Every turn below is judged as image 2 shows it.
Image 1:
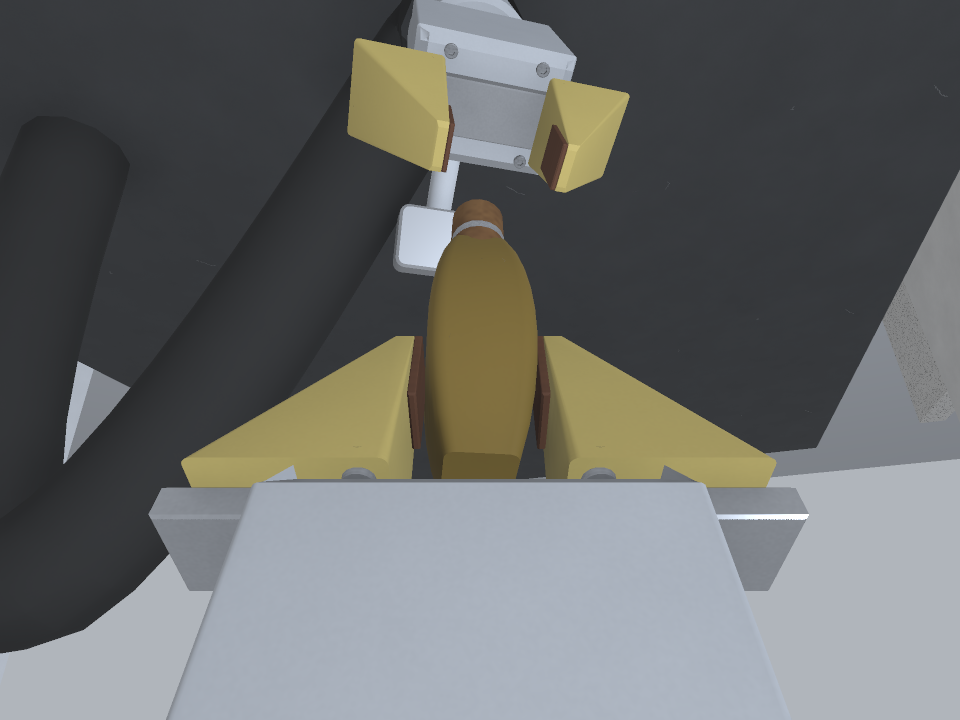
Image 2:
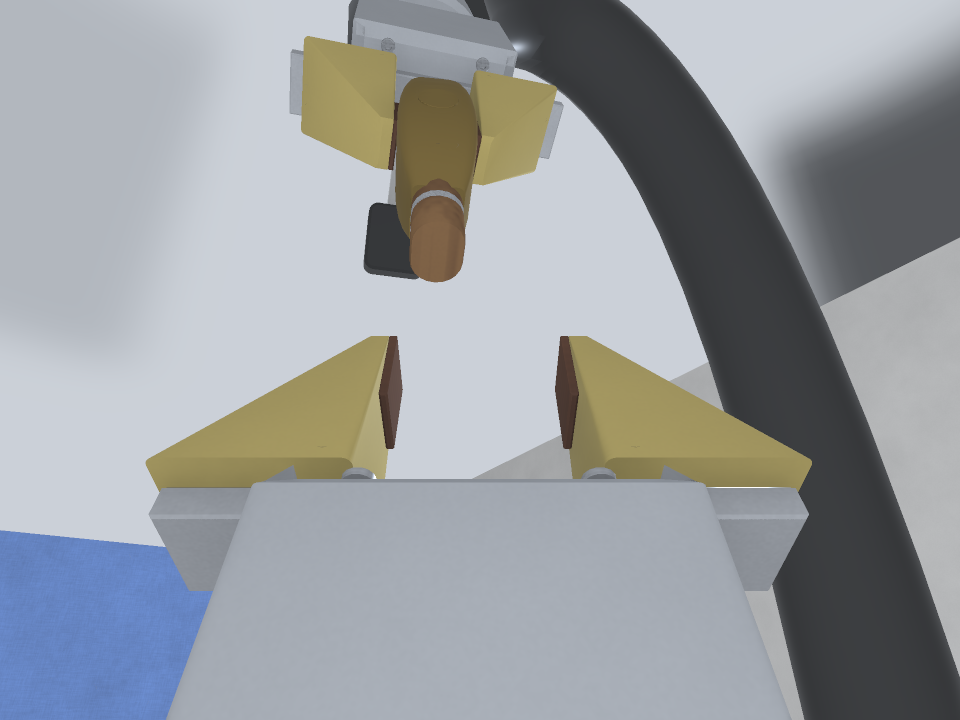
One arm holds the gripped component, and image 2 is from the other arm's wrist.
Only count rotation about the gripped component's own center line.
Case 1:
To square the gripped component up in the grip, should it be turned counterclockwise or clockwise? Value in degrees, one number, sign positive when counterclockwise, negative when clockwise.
-5
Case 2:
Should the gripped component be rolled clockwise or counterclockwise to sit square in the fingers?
clockwise
